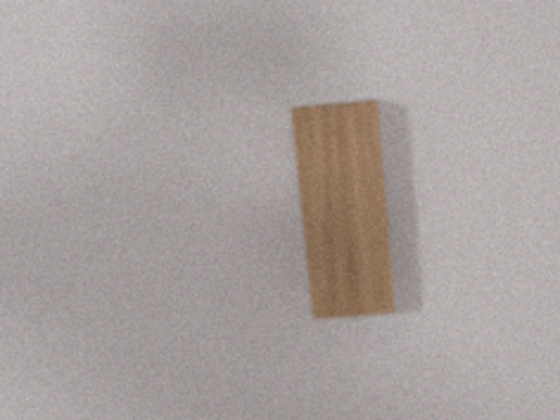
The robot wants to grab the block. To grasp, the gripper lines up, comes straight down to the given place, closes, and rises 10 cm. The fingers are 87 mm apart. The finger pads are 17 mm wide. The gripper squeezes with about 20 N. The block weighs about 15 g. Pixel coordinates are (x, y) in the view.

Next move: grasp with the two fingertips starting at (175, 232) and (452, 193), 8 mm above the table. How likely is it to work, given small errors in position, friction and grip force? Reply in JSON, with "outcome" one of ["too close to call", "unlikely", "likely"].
{"outcome": "likely"}
